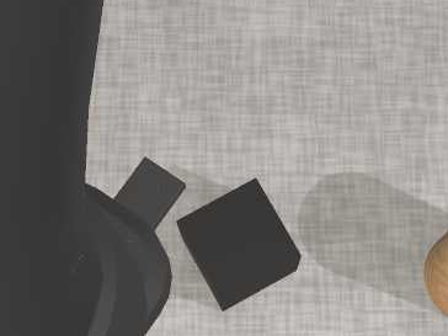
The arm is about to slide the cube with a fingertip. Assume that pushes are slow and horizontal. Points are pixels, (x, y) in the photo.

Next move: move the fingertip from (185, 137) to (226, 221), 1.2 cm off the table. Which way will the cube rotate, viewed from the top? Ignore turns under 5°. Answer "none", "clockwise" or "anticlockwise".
none
